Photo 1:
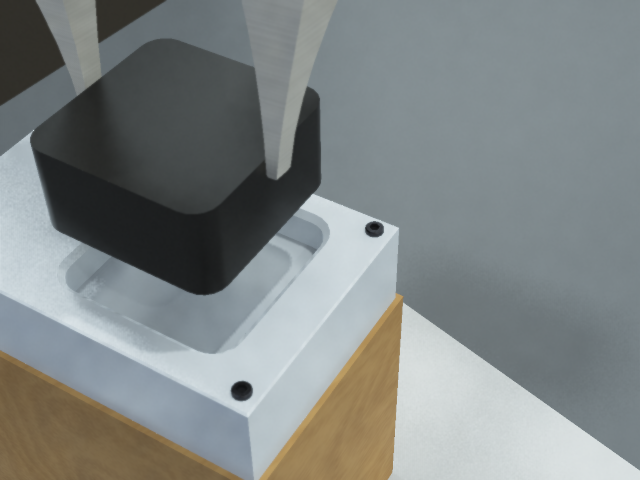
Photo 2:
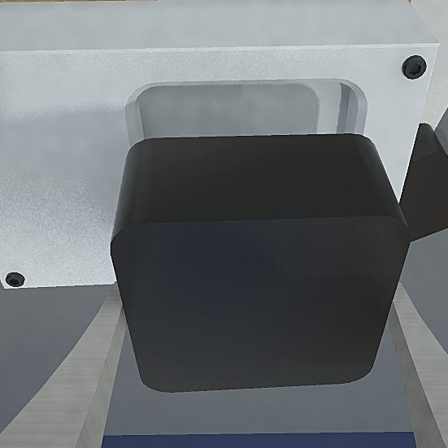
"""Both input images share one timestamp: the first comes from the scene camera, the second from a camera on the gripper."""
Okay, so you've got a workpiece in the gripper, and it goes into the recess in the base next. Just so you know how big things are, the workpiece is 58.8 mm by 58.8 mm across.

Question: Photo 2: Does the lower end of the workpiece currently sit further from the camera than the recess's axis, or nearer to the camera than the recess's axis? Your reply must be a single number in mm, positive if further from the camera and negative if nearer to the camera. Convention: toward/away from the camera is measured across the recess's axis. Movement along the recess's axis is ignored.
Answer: 0
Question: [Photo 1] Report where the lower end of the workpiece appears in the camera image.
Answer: (188, 197)
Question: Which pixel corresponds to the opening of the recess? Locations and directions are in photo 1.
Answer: (195, 251)
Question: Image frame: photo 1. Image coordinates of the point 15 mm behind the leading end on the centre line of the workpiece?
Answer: (182, 157)
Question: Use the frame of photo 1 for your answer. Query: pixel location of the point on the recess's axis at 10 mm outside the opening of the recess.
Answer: (192, 226)
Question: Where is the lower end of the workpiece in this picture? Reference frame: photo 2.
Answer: (252, 232)
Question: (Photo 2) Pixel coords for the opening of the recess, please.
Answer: (247, 181)
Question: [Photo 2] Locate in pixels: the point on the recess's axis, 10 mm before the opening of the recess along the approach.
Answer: (249, 203)
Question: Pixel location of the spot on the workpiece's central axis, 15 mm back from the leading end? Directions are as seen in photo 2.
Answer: (256, 274)
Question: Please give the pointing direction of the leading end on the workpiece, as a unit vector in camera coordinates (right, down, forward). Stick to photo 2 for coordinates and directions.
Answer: [-0.07, -0.69, 0.72]
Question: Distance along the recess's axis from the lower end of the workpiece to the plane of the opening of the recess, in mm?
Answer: 21 mm
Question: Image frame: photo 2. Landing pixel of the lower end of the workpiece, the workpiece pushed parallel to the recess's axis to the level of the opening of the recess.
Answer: (247, 182)
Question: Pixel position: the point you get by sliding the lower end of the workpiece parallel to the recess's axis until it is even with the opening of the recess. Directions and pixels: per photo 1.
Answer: (195, 251)
